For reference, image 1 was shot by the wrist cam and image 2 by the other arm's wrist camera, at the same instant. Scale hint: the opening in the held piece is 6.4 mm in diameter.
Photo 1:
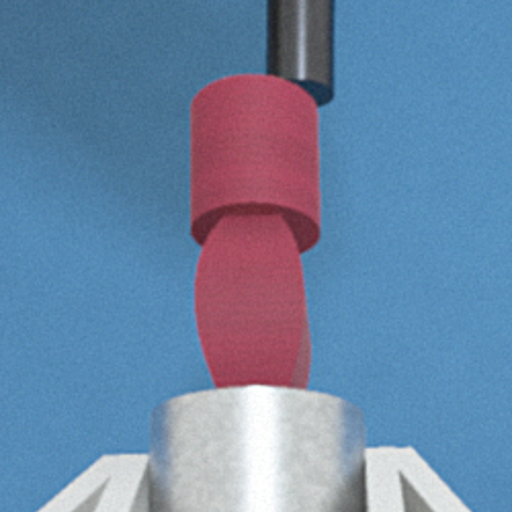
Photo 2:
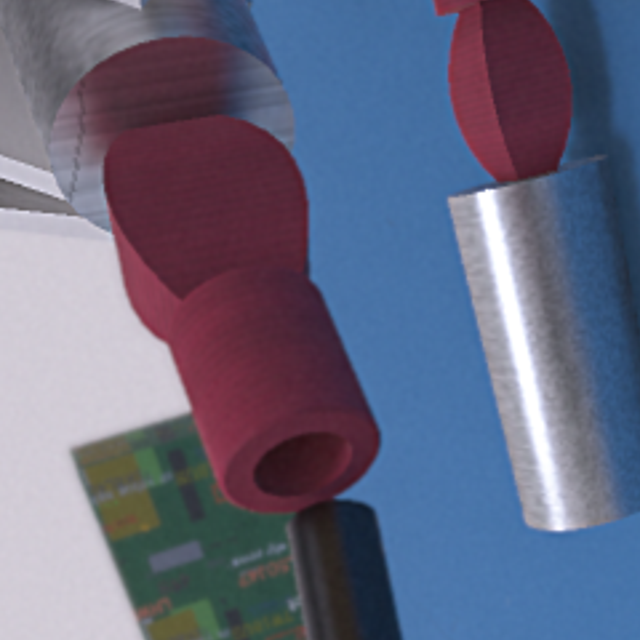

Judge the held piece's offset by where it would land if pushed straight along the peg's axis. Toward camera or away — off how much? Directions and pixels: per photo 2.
3.8 mm toward the camera.
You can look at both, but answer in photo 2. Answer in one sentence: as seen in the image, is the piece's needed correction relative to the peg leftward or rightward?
Its needed correction is rightward.
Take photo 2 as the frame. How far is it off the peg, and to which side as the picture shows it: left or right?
1.1 mm to the left
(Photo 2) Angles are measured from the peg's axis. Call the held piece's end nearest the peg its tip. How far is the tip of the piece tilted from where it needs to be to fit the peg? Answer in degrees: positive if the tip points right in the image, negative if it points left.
+9.4°
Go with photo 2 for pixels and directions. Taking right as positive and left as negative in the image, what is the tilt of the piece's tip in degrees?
9.4°
